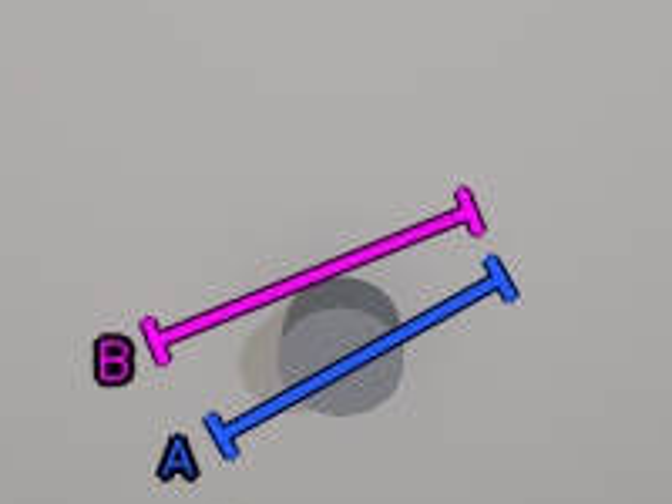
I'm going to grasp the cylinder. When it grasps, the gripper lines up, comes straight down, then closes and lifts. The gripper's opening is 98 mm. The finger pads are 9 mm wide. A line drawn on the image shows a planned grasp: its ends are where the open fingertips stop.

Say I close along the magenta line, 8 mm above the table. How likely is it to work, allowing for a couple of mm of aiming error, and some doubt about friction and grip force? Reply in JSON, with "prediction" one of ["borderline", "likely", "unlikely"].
{"prediction": "unlikely"}
